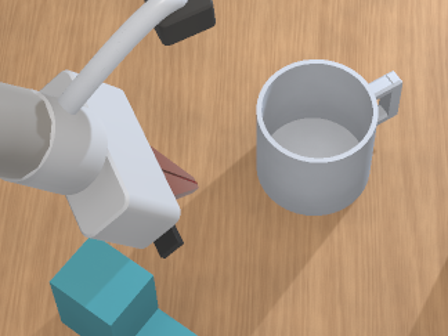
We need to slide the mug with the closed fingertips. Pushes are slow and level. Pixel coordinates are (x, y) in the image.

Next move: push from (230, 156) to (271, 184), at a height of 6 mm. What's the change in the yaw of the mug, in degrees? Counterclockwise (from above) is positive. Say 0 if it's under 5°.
13
